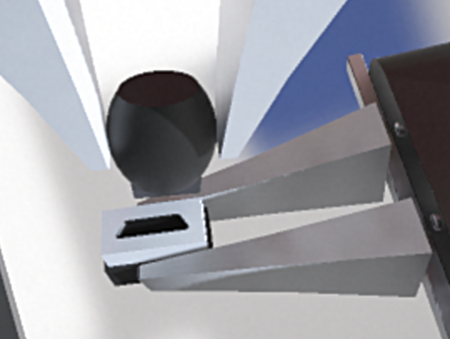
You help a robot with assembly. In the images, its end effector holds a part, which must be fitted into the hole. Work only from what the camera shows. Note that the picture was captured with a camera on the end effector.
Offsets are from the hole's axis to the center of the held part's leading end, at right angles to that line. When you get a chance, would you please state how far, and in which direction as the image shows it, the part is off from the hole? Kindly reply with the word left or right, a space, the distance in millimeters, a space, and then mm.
right 9.0 mm

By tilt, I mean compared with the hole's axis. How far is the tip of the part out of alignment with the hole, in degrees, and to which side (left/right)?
5 degrees, left

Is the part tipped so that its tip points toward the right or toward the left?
Its tip points toward the left.

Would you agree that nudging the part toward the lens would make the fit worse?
No

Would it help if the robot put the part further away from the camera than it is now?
No

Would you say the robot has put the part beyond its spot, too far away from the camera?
Yes

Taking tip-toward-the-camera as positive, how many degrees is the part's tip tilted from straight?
-7 degrees

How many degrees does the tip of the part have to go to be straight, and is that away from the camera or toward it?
7°, toward the camera
